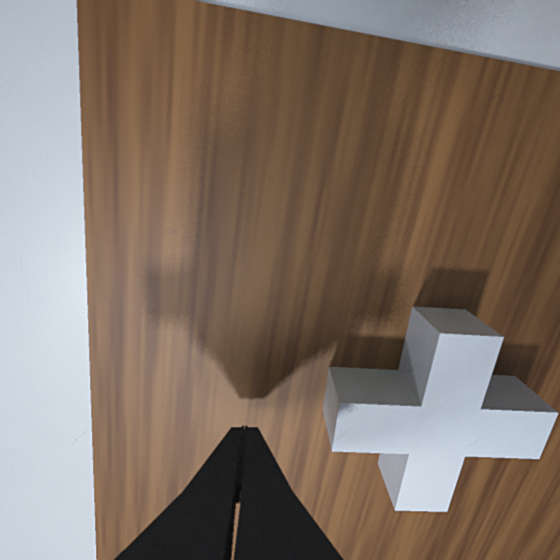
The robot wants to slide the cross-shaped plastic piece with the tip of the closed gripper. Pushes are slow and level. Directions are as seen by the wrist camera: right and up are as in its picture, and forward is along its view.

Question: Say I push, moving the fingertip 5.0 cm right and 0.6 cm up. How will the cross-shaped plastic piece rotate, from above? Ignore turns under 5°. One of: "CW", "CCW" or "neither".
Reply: neither

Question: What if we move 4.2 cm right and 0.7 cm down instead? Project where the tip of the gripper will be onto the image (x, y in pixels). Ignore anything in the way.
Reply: (342, 450)

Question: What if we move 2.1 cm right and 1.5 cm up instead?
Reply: (293, 400)
